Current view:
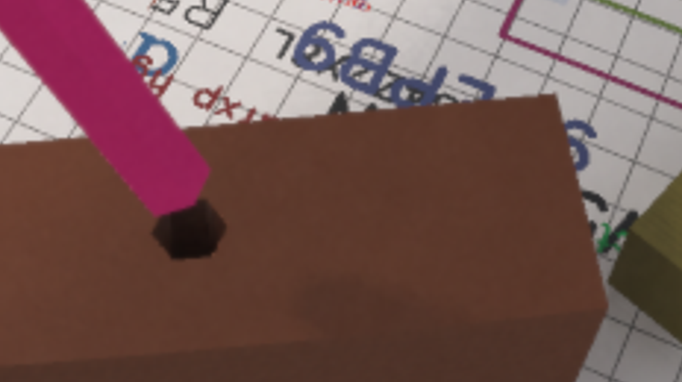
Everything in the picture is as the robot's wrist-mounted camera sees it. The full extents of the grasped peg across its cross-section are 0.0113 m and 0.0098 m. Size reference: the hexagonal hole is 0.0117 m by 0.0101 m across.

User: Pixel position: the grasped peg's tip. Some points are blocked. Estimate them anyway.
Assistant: [172, 181]
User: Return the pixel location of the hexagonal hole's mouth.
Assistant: [189, 228]
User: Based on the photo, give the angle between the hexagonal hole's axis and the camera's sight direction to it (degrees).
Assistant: 30
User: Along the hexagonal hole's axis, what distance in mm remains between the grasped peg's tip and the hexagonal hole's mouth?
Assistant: 25 mm
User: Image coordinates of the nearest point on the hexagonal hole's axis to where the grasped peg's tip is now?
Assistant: [182, 138]
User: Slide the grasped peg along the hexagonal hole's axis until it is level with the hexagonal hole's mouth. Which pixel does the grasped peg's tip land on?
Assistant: [181, 268]
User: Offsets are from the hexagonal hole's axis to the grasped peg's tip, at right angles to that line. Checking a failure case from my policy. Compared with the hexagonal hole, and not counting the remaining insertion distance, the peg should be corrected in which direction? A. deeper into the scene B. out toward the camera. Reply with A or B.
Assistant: A
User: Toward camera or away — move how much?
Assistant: 7 mm away from the camera.
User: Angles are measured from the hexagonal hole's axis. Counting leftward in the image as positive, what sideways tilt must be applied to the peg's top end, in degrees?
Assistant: -20°
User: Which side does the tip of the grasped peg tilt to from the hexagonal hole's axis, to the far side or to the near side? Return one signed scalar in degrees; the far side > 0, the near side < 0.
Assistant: -4
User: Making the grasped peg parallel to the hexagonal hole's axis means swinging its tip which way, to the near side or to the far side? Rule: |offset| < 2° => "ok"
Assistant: far side
